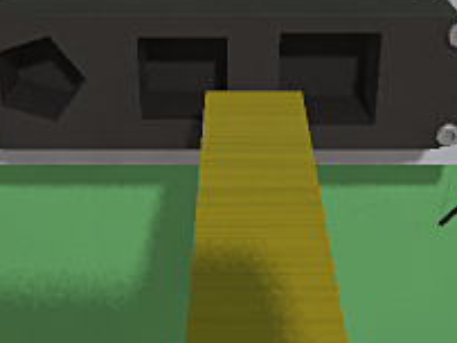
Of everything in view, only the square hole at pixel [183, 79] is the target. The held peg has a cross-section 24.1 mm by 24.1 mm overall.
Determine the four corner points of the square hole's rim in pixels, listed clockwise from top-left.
(136, 37), (227, 37), (227, 119), (140, 119)

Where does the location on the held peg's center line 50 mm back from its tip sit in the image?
(258, 247)

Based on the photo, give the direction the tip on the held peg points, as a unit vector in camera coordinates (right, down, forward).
[0.00, -0.41, 0.91]

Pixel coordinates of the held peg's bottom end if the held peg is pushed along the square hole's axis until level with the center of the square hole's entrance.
(251, 102)

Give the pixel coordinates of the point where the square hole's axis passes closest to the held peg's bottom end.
(178, 109)

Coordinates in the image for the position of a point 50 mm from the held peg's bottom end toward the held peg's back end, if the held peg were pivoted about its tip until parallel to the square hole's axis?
(259, 244)

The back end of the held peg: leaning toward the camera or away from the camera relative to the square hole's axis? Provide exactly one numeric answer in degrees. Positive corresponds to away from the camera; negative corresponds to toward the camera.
1

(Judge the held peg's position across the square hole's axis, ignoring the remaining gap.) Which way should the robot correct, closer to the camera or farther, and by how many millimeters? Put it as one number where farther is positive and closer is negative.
-6.1 mm

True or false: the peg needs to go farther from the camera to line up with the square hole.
False

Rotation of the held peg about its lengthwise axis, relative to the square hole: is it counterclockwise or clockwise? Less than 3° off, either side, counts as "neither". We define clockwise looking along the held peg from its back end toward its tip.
neither

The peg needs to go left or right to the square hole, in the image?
Left

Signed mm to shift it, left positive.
19.2 mm
